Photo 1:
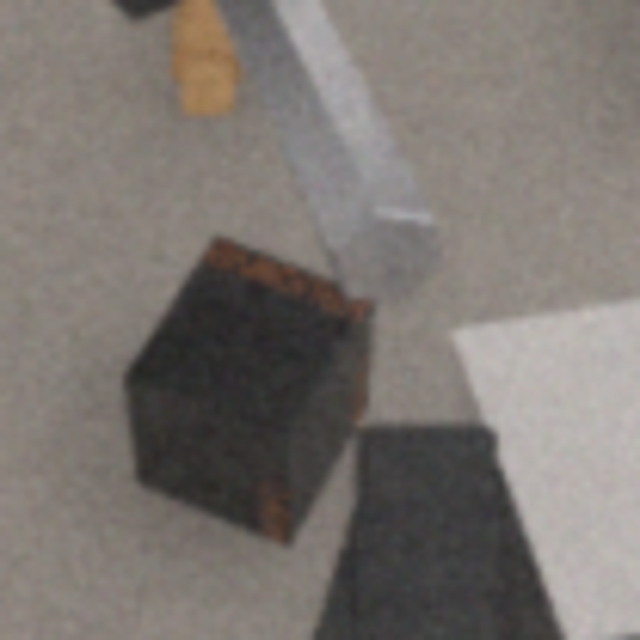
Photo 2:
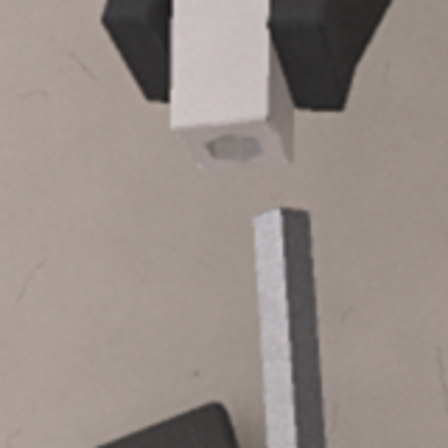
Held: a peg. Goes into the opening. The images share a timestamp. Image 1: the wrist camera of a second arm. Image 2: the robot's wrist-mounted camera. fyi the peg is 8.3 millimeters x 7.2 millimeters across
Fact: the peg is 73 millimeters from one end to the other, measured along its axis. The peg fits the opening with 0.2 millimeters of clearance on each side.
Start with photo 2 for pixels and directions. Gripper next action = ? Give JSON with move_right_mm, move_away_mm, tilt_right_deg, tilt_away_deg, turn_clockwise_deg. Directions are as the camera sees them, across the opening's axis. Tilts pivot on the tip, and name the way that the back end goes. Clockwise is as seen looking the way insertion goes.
{"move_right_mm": -6.5, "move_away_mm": 5.9, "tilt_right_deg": -4, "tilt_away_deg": 2, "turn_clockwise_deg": -10}
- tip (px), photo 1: [391, 259]
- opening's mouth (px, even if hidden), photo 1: [555, 400]
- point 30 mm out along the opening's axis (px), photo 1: [450, 152]
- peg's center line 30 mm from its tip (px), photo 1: [283, 43]
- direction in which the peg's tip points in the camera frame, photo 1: [0.29, 0.56, -0.77]
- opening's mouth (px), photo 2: [234, 148]
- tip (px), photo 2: [282, 218]
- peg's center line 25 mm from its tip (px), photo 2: [295, 408]
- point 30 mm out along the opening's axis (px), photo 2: [231, 365]
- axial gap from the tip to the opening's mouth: 12.0 mm
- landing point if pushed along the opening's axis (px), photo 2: [283, 127]
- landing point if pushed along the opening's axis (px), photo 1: [429, 370]

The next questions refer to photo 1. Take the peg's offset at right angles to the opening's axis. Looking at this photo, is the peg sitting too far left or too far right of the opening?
It's sitting too far left.

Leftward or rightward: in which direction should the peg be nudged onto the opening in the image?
Rightward
